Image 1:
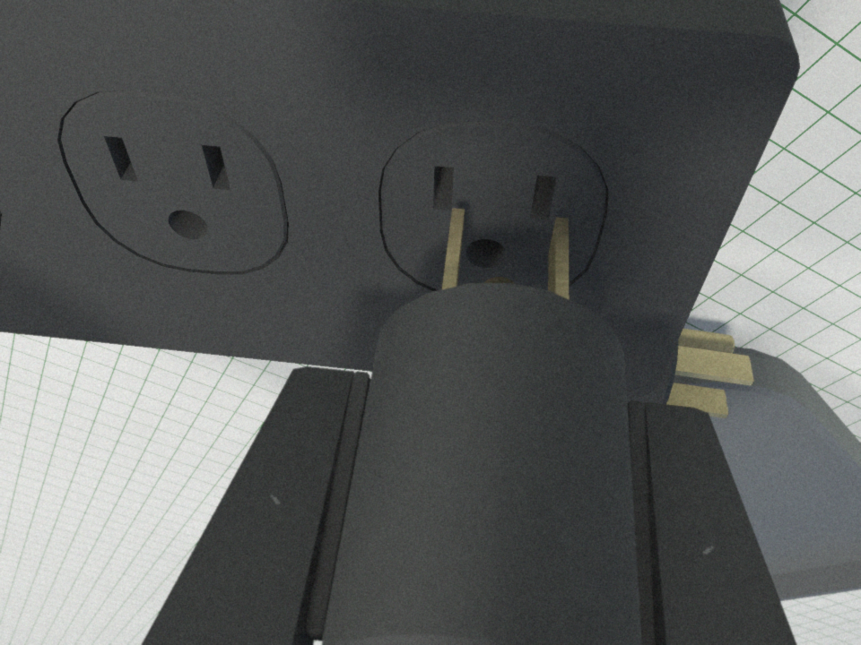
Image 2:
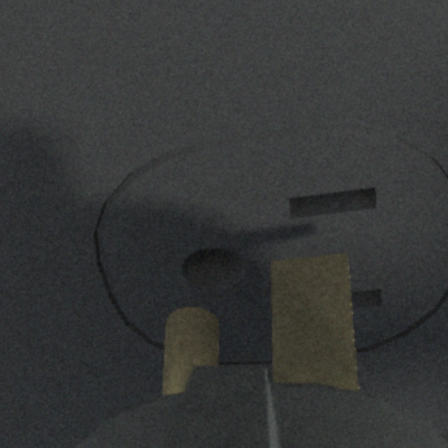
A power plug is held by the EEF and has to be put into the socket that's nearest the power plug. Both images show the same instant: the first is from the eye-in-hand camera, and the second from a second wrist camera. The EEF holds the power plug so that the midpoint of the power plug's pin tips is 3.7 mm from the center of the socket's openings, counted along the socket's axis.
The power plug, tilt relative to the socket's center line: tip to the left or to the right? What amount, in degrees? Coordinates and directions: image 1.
0°
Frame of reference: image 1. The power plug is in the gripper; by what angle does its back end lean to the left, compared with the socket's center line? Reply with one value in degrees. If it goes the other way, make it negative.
0
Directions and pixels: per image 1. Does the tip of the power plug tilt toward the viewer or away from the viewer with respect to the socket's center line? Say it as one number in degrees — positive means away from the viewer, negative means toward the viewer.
-1
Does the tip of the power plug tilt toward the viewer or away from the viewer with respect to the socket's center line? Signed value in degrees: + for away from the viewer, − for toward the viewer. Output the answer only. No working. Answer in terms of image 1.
-1
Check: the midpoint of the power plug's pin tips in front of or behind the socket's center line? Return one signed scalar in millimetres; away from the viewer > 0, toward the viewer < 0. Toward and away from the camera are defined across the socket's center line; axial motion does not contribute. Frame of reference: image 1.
2.4
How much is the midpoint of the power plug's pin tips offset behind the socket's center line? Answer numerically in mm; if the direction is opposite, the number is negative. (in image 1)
2.4
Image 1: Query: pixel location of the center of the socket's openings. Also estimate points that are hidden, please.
[489, 222]
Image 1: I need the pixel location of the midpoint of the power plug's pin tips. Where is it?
[503, 256]
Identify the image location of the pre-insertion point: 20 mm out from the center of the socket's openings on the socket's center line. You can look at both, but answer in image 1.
[478, 342]
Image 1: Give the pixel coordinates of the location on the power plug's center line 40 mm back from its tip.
[484, 552]
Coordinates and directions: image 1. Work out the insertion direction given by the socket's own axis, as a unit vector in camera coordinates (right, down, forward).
[0.11, -0.77, 0.62]
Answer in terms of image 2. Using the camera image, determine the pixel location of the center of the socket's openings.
[278, 262]
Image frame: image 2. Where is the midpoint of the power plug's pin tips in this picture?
[257, 313]
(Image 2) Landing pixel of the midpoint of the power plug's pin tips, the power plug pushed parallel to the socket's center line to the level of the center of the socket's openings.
[256, 282]
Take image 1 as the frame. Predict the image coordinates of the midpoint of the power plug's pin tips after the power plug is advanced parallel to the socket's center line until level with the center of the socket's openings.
[505, 236]
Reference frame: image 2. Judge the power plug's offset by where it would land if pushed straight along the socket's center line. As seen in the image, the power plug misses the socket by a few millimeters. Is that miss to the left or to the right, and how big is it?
To the left, 2.1 mm
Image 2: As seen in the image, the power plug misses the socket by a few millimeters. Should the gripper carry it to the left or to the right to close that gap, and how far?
To the right, 2.1 mm
